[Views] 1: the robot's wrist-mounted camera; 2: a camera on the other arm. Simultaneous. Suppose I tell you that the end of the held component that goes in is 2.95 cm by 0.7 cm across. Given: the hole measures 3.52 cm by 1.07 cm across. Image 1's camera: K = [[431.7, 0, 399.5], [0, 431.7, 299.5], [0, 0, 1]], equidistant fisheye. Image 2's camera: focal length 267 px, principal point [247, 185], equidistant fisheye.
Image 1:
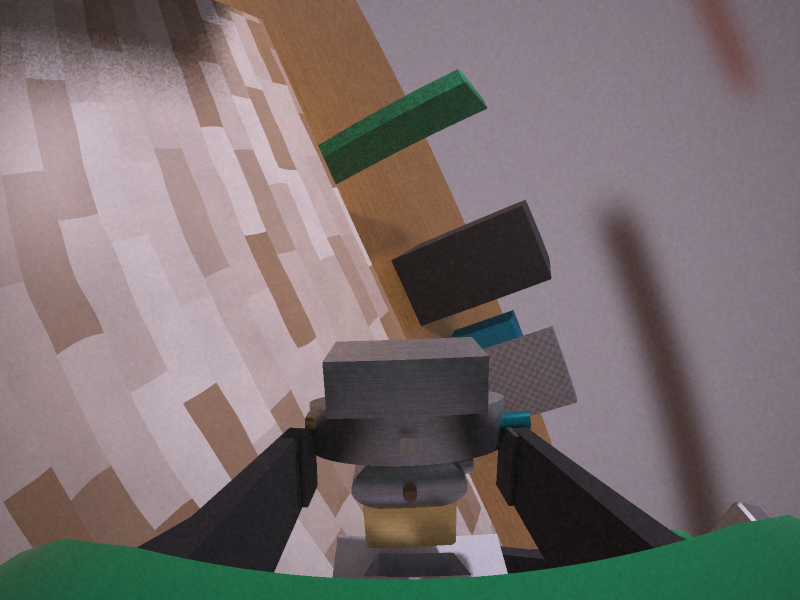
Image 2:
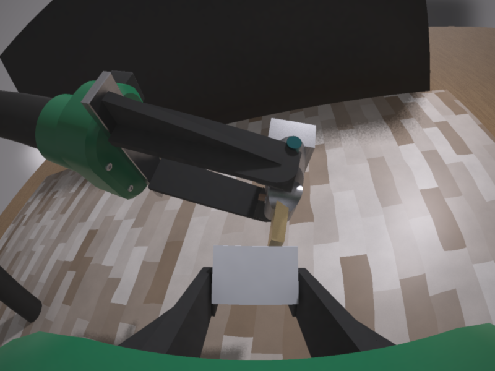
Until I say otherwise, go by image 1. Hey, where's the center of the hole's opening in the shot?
[416, 564]

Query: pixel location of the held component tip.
[410, 541]

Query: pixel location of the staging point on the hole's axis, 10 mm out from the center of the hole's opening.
[418, 545]

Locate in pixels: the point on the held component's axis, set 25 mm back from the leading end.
[409, 480]

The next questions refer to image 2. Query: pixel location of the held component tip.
[275, 246]

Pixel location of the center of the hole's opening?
[261, 254]

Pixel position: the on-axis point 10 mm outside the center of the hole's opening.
[261, 235]

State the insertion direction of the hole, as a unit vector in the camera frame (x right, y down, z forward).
[-0.01, 0.93, -0.36]

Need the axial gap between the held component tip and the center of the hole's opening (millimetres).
4.4 mm

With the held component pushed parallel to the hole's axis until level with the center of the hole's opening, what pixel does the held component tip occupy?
[275, 254]

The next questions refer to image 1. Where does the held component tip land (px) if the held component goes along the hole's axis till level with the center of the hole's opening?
[410, 549]

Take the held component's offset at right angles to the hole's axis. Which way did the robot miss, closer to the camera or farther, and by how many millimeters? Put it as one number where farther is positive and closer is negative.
+7.0 mm

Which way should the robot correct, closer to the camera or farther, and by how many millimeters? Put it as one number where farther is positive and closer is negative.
-7.0 mm

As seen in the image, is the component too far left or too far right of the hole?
Too far left

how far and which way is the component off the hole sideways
2.6 mm left

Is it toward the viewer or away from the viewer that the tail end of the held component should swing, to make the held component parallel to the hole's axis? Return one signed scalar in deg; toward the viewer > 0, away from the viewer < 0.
9

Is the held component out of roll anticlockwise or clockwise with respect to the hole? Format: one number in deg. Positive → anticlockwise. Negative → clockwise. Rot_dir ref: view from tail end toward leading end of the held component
-1

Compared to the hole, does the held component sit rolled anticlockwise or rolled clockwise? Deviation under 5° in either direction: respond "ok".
ok

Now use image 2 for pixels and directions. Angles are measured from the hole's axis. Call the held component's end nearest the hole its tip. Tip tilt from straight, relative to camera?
4° toward the camera.

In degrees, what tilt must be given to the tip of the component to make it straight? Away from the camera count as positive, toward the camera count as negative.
+4°
